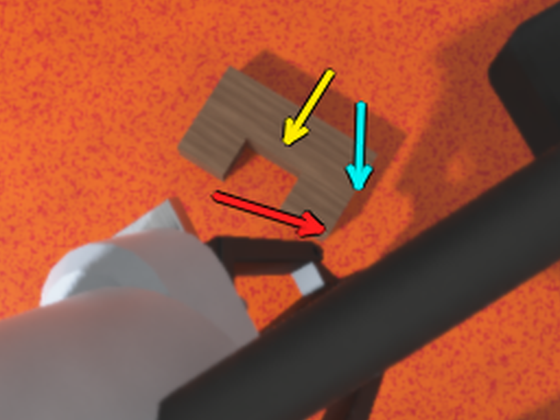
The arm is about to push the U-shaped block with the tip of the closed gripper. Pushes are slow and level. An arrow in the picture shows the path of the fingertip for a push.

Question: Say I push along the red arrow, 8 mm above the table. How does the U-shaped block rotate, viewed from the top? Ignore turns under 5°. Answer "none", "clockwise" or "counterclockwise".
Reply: counterclockwise
